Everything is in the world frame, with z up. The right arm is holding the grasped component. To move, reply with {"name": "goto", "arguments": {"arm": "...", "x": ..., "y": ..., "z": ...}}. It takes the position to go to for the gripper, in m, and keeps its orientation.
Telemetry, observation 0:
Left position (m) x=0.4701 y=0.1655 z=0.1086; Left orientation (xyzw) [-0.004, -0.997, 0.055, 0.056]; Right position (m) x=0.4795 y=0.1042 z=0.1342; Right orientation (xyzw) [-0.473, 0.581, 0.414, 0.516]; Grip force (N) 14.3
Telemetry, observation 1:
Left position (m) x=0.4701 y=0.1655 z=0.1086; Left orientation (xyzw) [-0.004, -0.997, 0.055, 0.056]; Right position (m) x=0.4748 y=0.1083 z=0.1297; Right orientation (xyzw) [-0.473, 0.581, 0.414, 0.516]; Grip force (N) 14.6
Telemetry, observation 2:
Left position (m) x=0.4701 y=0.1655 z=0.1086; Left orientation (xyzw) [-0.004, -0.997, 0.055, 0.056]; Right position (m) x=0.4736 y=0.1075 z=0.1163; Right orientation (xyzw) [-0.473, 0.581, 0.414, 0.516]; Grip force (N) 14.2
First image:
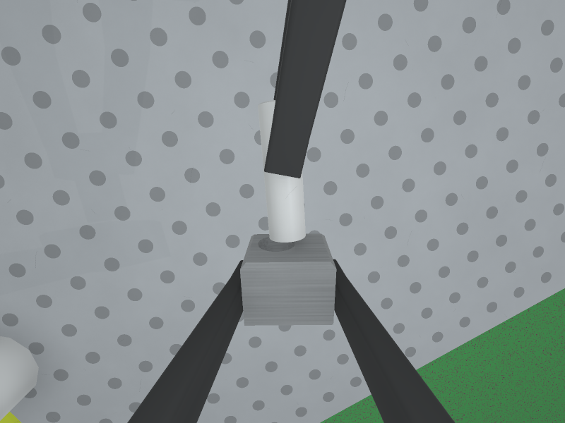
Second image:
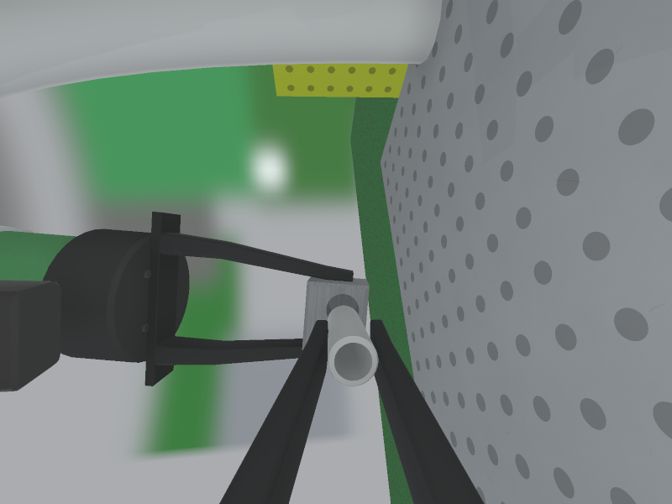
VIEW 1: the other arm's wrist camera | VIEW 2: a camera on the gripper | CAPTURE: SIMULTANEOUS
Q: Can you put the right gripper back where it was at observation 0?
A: {"name": "goto", "arguments": {"arm": "right", "x": 0.4795, "y": 0.1042, "z": 0.1342}}

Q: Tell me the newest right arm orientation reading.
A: [-0.473, 0.581, 0.414, 0.516]
